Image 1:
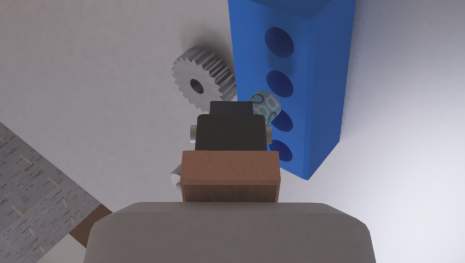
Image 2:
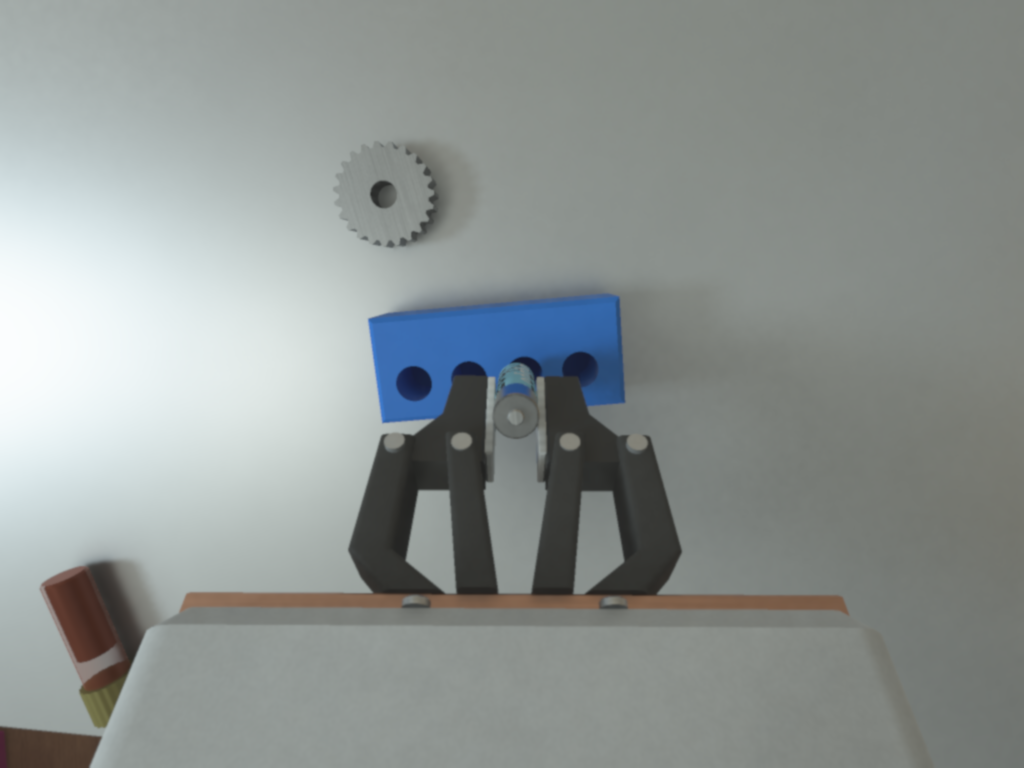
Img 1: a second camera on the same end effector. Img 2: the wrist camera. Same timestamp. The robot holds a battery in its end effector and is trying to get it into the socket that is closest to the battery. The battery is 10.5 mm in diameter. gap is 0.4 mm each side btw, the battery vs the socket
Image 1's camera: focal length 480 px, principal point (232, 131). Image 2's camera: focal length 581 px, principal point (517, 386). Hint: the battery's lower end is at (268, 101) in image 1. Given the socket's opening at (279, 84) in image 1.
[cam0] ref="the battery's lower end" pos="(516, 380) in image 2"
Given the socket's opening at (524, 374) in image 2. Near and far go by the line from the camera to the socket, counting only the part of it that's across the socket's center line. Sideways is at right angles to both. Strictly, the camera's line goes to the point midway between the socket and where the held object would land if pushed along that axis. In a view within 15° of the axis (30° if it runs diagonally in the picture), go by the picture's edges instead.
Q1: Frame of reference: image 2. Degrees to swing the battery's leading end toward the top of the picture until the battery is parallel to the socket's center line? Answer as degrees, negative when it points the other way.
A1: 0
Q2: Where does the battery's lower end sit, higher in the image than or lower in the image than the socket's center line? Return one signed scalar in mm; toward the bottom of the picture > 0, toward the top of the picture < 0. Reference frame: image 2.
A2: 0.6
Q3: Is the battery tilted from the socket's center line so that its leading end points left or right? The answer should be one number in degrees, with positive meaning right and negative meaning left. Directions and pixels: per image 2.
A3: -1
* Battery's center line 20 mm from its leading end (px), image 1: (232, 137)
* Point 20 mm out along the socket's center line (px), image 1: (245, 118)
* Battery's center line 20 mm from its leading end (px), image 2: (516, 394)
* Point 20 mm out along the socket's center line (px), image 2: (524, 387)
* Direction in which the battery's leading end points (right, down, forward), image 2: [0.00, -0.19, 0.98]
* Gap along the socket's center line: 7.1 mm
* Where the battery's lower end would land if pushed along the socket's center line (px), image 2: (516, 376)
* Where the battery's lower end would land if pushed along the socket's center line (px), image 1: (280, 90)
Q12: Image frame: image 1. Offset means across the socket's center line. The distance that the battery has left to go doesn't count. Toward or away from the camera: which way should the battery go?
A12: Toward the camera
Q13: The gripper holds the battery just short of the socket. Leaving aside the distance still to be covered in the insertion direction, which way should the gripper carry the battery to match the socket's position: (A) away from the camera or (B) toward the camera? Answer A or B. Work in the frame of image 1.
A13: B
